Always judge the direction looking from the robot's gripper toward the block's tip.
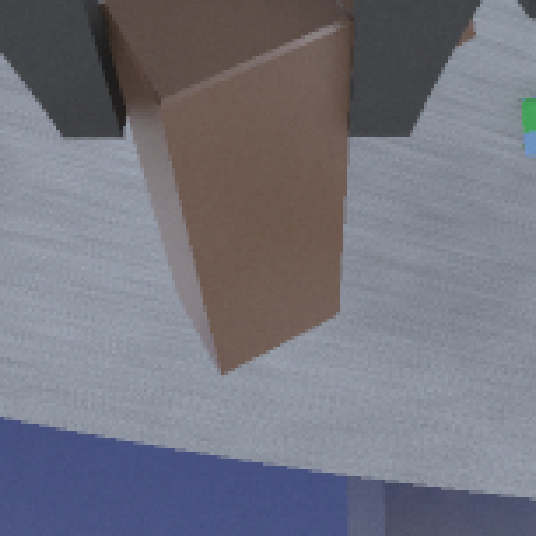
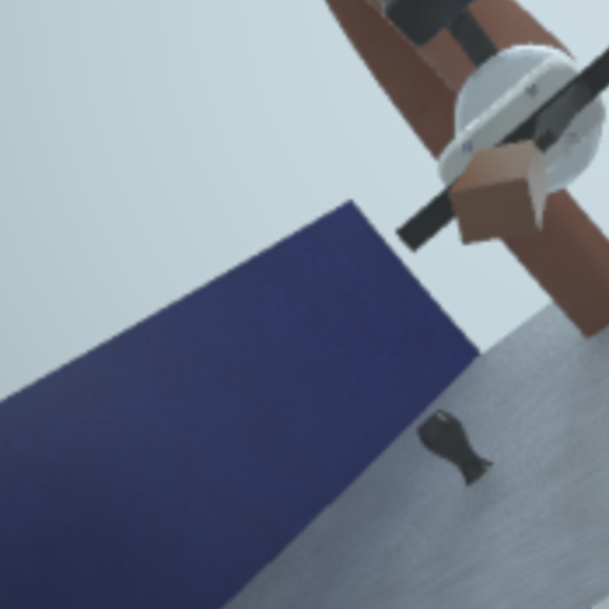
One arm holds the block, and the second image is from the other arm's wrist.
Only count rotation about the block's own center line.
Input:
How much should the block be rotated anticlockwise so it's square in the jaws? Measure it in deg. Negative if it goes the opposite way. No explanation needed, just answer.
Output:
-29

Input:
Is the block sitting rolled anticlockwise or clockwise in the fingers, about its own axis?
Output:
Anticlockwise

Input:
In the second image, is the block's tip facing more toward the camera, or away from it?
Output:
Toward
